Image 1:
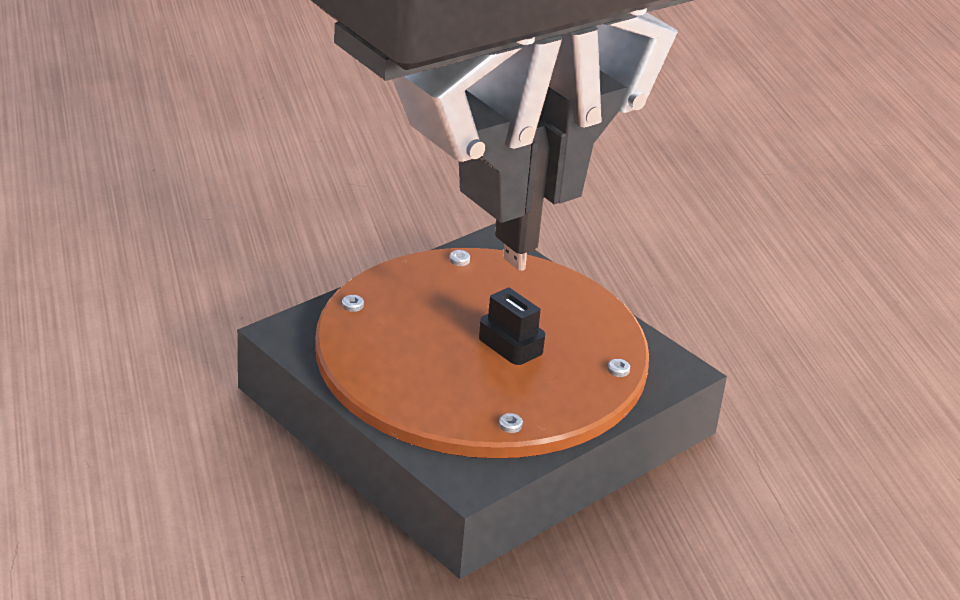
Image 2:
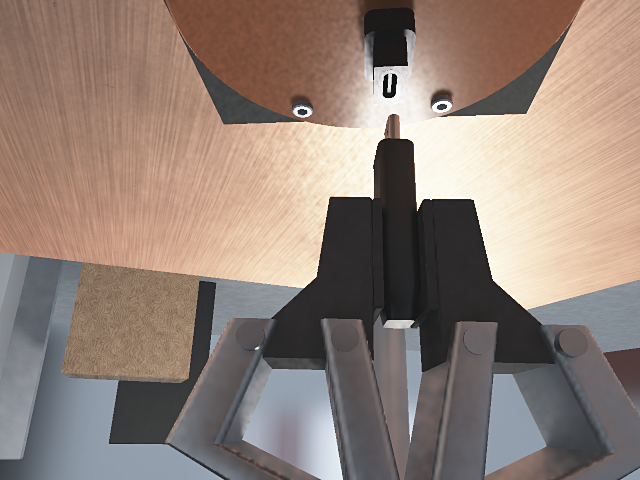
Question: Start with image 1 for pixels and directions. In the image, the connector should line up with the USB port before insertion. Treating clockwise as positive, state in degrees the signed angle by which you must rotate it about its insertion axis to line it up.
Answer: -5°
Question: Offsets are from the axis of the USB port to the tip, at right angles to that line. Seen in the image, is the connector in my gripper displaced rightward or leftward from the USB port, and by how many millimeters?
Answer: Leftward, 1.4 mm
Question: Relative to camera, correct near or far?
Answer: Near
